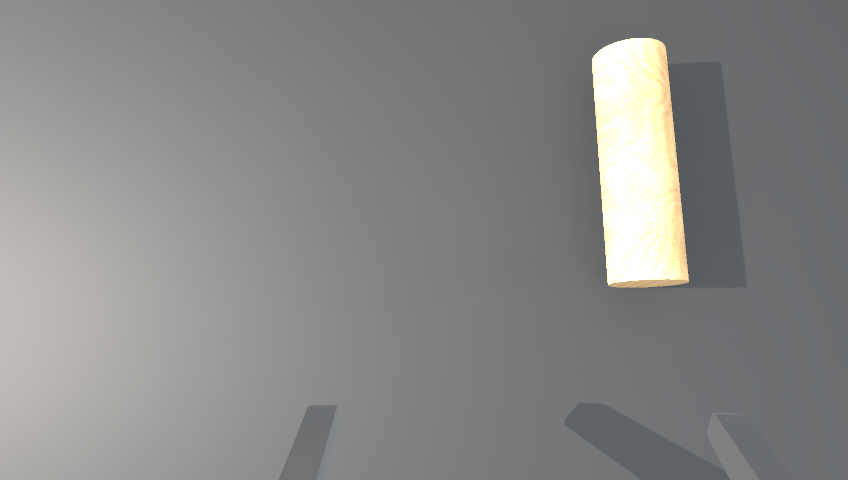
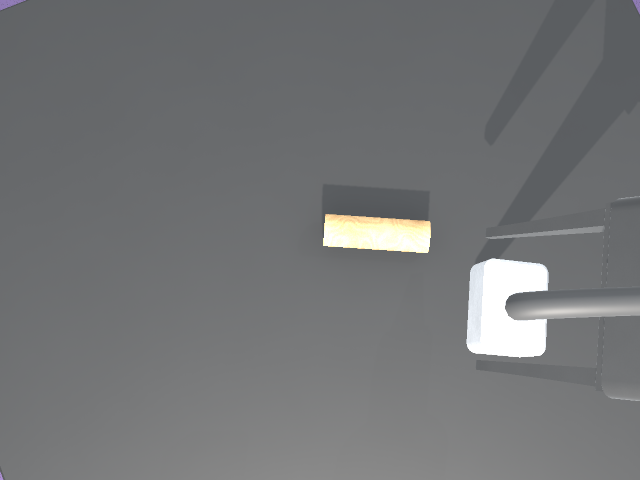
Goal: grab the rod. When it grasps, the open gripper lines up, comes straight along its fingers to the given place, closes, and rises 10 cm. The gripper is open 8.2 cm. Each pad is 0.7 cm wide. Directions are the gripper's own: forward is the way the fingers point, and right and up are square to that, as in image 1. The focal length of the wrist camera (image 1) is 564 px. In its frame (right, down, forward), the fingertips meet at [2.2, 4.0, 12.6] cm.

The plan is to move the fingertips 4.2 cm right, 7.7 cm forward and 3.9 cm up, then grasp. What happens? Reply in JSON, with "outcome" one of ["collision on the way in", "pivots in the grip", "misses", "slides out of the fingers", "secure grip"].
{"outcome": "secure grip"}

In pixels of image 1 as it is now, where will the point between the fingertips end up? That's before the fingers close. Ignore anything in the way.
[635, 154]

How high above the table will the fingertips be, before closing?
1.4 cm
